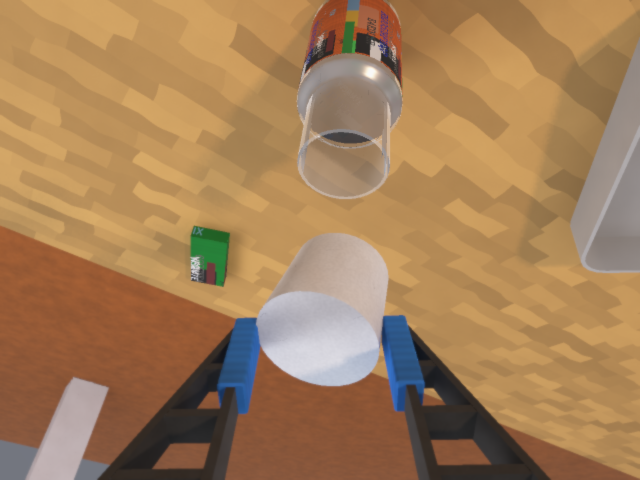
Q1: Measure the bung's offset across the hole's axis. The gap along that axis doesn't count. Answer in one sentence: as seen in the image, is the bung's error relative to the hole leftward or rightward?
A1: Its error is rightward.

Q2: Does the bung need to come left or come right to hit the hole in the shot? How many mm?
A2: Left, 3 mm

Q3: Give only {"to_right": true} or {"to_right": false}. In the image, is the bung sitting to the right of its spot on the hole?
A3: {"to_right": true}

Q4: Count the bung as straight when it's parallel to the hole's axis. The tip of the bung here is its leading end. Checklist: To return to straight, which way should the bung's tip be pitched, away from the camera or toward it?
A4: The tip should be pitched 17.4° toward the camera.

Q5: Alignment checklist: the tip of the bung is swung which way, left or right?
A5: right

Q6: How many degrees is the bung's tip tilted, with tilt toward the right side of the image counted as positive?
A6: 9.6°
